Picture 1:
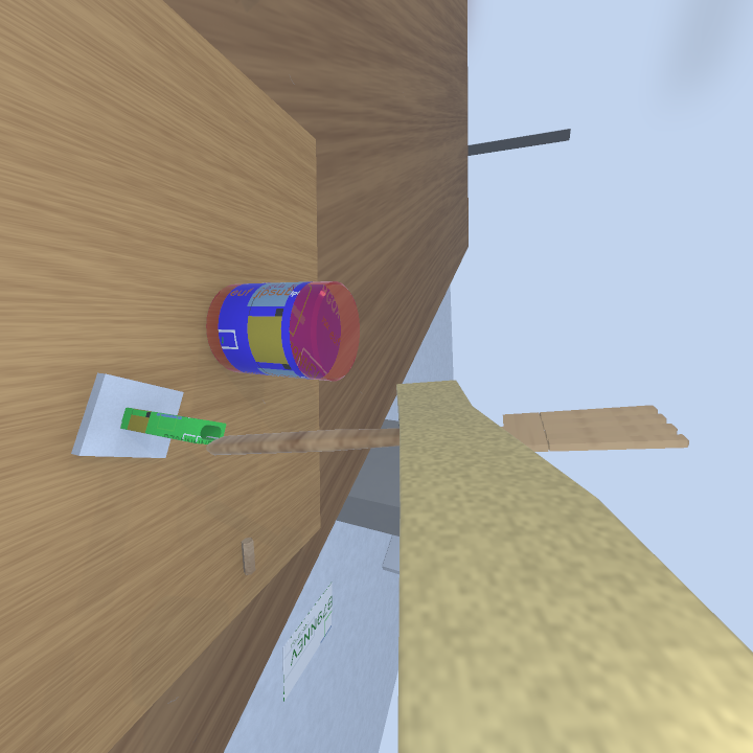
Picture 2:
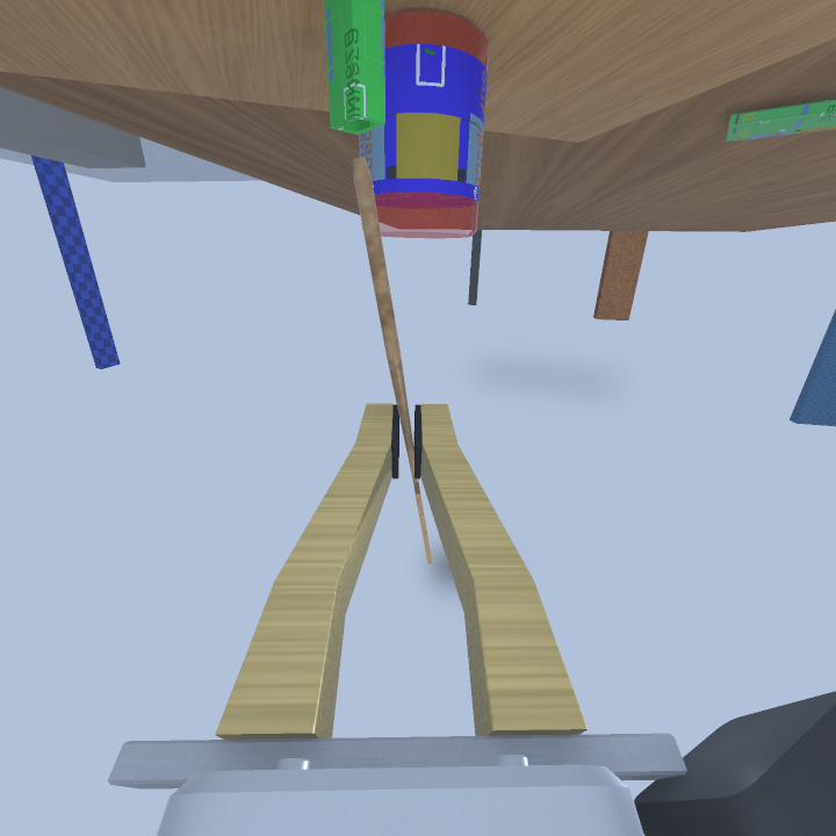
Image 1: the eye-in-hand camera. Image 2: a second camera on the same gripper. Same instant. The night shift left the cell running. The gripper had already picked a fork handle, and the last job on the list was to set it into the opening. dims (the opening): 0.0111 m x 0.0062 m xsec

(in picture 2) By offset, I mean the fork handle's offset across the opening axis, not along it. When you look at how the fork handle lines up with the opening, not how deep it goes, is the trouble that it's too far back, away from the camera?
No

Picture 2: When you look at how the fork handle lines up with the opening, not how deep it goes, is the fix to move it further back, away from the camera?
Yes

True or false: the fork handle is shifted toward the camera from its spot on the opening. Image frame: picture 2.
True

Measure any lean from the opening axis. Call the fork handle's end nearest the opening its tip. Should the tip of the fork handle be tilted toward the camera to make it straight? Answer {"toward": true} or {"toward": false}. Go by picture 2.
{"toward": false}

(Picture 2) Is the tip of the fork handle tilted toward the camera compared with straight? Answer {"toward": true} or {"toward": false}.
{"toward": true}

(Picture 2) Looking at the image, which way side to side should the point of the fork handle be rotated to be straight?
Right

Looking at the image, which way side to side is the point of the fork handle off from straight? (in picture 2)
Left

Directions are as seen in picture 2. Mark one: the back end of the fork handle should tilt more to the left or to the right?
left
